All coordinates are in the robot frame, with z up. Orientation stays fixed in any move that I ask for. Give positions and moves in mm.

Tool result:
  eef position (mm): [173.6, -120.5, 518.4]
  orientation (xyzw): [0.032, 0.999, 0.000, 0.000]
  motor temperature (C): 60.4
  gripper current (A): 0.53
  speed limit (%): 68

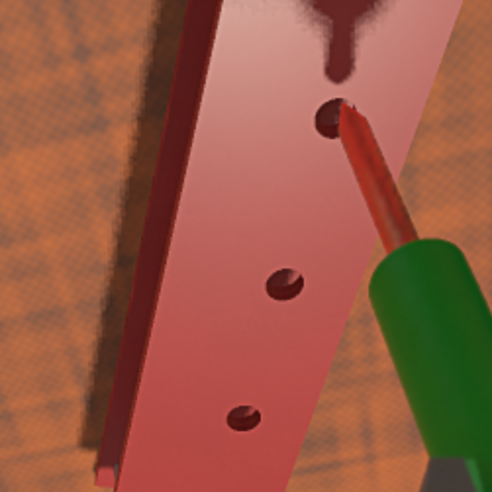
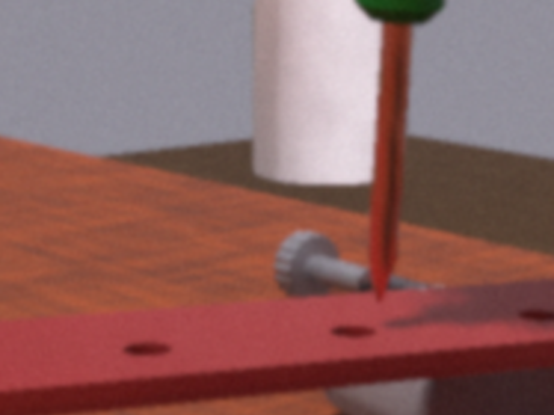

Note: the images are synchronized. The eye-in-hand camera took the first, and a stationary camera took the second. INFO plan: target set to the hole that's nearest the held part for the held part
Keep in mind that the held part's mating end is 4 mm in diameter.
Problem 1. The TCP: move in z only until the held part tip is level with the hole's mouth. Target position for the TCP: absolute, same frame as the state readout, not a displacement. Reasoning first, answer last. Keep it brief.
Now at [173.6, -120.5, 518.4]
Move by [0.0, 0.0, -3.5]
x: 173.6 + 0.0 = 173.6
y: -120.5 + 0.0 = -120.5
z: 518.4 - 3.5 = 514.9
Final answer: [173.6, -120.5, 514.9]

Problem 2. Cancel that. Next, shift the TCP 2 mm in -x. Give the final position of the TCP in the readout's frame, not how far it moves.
[171.6, -120.5, 518.4]
